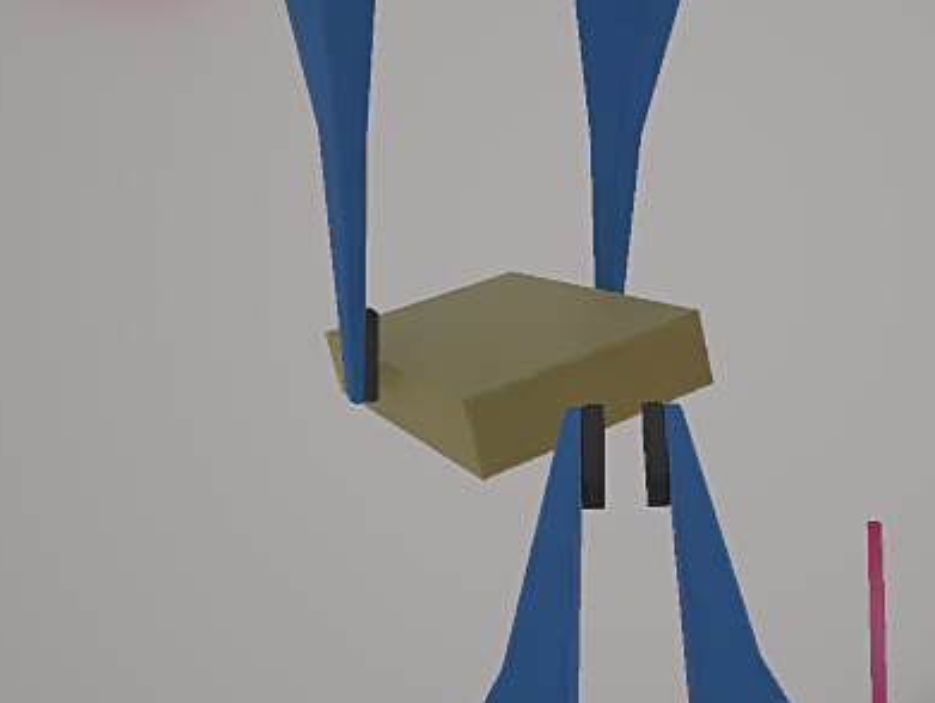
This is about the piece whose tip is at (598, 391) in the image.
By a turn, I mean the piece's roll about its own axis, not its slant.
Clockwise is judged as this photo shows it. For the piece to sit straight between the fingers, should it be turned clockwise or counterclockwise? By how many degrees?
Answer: 15 deg clockwise

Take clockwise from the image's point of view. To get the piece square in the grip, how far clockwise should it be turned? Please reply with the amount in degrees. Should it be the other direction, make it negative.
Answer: 15

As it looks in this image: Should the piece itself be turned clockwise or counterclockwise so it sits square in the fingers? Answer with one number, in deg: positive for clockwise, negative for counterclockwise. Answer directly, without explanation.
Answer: 15
